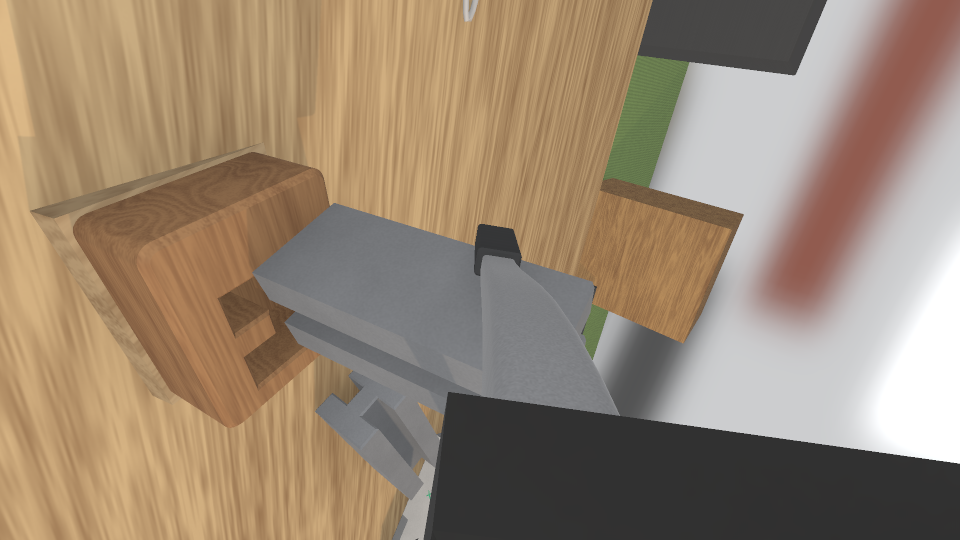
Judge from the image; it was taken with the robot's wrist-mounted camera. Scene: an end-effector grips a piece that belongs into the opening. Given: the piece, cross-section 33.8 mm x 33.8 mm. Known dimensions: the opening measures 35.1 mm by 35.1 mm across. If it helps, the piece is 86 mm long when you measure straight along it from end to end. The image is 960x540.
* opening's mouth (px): (290, 310)
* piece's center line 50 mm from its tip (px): (444, 325)
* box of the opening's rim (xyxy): [222, 243, 339, 377]
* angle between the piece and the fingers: 63°
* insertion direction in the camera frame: [-0.88, -0.29, 0.38]
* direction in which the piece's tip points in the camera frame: [-0.88, -0.29, 0.38]

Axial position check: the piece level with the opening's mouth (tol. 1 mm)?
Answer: yes
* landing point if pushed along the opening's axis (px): (313, 273)
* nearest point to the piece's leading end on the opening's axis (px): (291, 310)

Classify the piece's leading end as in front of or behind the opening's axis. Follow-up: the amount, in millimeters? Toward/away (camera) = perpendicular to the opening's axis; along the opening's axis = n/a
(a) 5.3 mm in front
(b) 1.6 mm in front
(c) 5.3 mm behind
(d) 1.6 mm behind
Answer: d

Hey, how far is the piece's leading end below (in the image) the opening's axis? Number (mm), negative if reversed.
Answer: -13.6

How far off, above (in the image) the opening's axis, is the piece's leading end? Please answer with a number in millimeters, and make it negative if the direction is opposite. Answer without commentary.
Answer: 13.6

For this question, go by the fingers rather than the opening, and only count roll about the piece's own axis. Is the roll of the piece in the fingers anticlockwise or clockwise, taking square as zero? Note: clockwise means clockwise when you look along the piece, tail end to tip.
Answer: anticlockwise

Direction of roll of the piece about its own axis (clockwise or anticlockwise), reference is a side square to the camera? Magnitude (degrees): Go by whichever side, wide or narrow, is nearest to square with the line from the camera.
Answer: clockwise, 31°

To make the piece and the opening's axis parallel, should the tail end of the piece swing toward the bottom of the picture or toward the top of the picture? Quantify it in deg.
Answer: 0°

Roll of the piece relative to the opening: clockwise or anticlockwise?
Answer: anticlockwise
